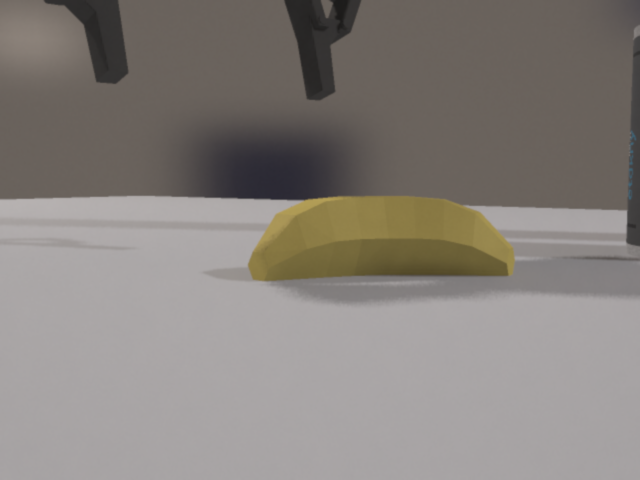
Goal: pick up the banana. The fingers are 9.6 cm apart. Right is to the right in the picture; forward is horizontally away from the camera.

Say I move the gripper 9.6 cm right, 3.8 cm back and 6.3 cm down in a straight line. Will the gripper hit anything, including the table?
No
